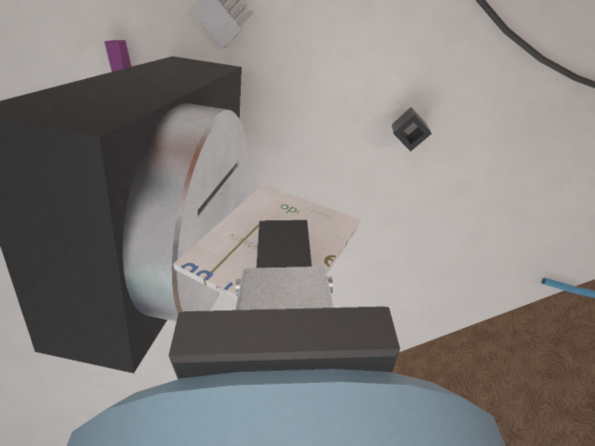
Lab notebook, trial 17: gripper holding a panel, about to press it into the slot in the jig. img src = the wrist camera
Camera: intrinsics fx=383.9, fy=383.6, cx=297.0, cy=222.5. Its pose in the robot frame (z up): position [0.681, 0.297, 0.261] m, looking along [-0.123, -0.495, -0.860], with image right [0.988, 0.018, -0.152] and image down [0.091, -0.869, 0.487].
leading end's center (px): (223, 221)
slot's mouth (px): (220, 185)
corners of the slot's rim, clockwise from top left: (238, 161), (237, 167), (198, 217), (197, 210)
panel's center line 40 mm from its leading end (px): (312, 259)
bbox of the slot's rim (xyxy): [197, 161, 238, 217]
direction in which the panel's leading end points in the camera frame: [-0.87, -0.34, 0.35]
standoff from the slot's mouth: 12 mm
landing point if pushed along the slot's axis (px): (196, 216)
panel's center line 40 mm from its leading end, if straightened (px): (322, 239)
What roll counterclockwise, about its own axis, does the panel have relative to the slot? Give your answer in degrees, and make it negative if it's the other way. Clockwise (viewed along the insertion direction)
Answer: 11
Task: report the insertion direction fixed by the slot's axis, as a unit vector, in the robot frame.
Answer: [-0.99, 0.10, 0.00]
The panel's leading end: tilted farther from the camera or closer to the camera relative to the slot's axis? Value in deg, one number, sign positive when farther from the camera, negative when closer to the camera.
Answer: 17
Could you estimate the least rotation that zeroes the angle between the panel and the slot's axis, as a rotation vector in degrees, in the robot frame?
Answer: [2, 20, 1]
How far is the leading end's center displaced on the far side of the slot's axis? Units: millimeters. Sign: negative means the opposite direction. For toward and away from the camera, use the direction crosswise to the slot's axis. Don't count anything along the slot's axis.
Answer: -27
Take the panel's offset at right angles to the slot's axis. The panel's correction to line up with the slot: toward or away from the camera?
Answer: Away
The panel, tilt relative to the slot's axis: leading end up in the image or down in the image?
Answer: up
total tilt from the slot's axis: 20°
